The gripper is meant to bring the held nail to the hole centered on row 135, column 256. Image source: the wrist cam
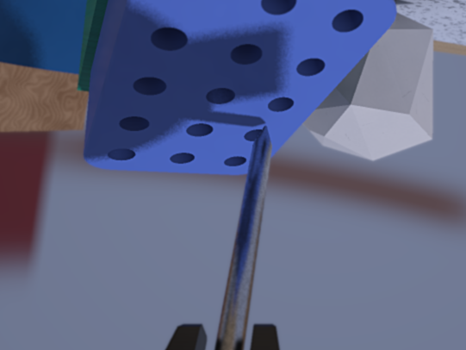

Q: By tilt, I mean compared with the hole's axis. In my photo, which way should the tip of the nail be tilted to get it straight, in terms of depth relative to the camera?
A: Toward the camera
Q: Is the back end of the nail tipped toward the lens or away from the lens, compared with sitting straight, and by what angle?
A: Toward the lens, 18.9°
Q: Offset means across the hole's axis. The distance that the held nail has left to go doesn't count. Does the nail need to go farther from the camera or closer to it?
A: Farther from the camera, by 6.5 mm.
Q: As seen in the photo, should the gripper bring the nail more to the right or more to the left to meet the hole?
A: It should bring it more to the left.
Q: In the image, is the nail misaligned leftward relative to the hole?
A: No
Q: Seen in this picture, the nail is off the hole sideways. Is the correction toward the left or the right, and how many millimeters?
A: Toward the left, 3.0 mm
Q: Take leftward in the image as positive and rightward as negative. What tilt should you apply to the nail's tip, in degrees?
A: 12.2°
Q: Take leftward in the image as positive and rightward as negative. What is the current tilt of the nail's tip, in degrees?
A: -12.2°
